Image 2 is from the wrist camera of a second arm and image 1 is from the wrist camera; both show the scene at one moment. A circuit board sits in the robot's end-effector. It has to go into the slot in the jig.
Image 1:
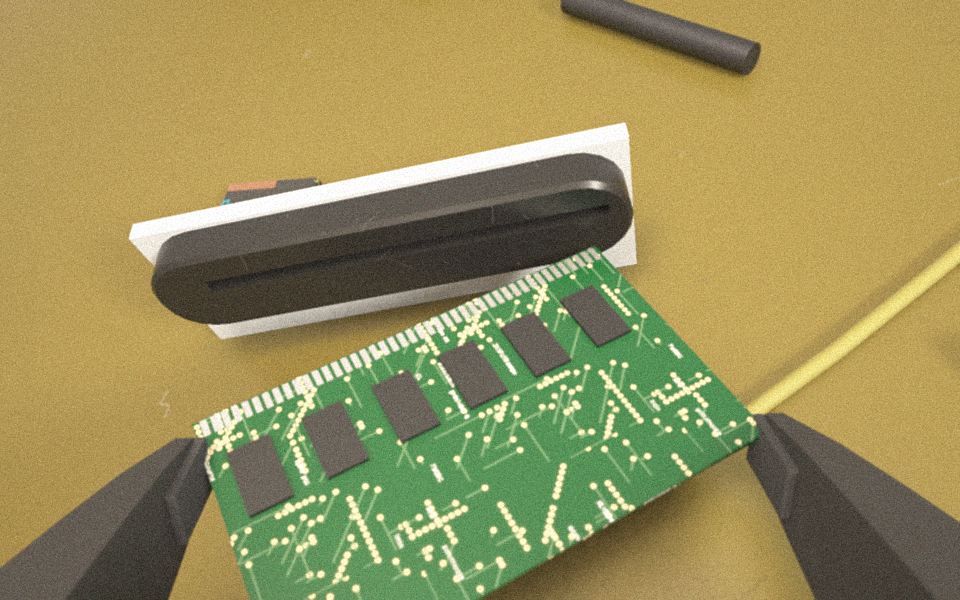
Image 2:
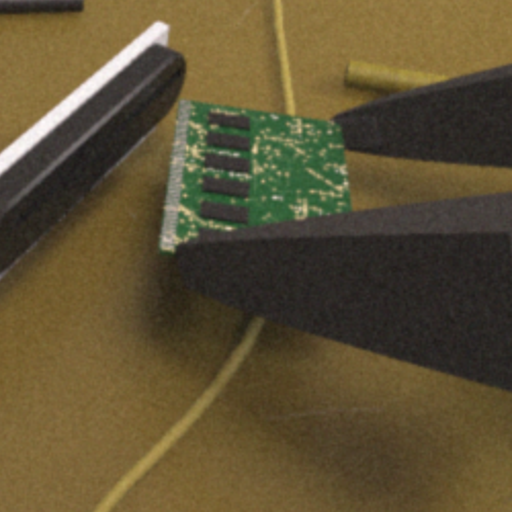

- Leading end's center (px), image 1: (410, 329)
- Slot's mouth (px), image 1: (402, 250)
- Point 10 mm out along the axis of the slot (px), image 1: (402, 285)
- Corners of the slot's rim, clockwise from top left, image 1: (205, 282), (608, 204), (609, 216), (213, 291)
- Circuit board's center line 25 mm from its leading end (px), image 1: (468, 421)
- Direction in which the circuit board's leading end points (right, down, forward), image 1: [-0.48, -0.65, 0.59]
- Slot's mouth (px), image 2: (105, 141)
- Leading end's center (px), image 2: (169, 167)
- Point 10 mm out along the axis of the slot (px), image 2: (133, 155)
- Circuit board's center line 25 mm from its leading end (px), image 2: (253, 179)
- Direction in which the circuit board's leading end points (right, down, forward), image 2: [-0.99, -0.15, 0.02]
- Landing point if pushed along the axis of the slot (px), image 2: (108, 138)
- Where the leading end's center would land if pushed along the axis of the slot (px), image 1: (409, 248)
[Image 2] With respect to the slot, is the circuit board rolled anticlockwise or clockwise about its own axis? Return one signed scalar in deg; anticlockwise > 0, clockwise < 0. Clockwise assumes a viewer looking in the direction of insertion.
-11
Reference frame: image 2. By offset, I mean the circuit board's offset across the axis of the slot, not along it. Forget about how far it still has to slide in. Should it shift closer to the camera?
Yes
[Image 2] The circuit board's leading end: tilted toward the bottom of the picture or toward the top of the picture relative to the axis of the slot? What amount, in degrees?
17° down
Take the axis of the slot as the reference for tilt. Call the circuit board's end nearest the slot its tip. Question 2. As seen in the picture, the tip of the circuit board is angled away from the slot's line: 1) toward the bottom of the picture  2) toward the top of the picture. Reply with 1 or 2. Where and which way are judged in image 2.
1
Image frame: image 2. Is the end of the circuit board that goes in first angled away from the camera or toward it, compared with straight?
toward
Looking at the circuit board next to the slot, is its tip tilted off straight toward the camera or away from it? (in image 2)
Its tip is tilted off toward the camera.
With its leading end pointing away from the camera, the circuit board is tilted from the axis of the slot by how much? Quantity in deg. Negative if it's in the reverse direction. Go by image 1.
+7
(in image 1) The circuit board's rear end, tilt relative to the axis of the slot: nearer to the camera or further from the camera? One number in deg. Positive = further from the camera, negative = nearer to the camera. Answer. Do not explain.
-7
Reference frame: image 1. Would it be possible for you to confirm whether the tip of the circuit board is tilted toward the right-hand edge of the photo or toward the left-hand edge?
It is tilted toward the left-hand edge.
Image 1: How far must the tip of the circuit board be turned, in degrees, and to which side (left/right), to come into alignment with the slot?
24 degrees, right
